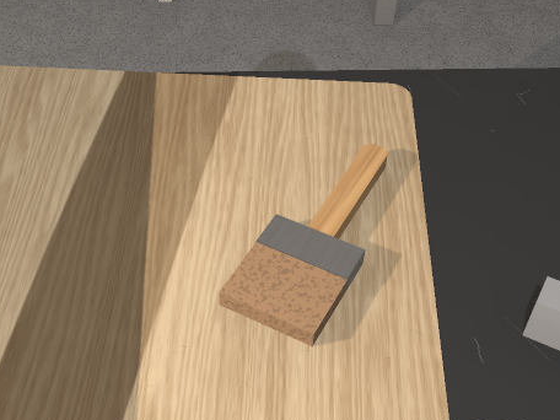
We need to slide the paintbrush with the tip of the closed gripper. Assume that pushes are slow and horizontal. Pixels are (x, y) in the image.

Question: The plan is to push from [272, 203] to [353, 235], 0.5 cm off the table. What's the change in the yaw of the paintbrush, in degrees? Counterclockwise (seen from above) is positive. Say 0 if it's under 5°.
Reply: -26
